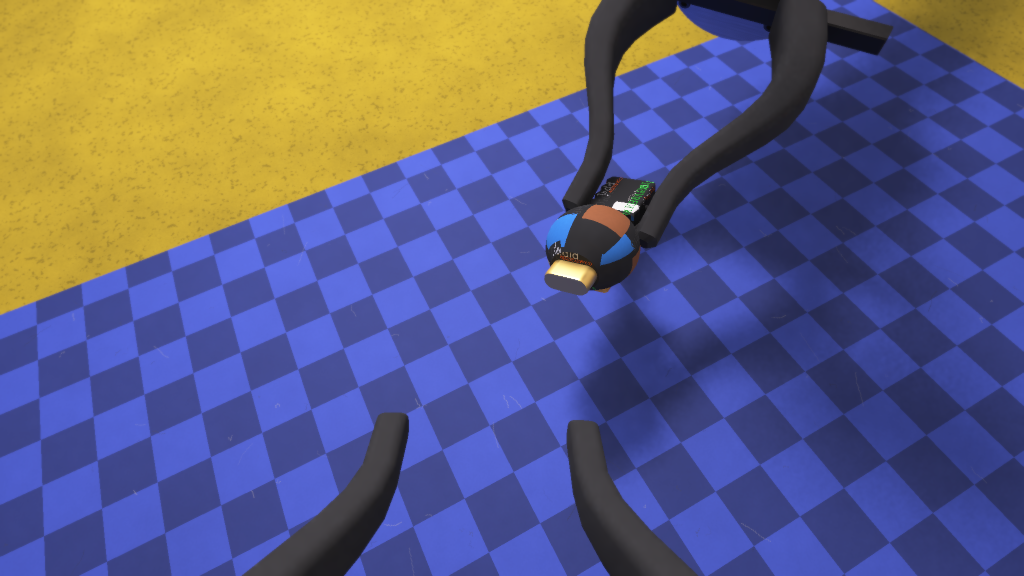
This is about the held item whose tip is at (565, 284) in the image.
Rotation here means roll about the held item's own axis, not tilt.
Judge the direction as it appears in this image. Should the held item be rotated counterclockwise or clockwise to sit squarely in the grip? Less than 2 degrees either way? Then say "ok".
Clockwise

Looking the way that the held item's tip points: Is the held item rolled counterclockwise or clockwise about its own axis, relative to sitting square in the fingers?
Clockwise

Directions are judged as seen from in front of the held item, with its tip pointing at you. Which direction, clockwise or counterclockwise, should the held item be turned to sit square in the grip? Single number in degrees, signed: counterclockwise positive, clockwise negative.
-14
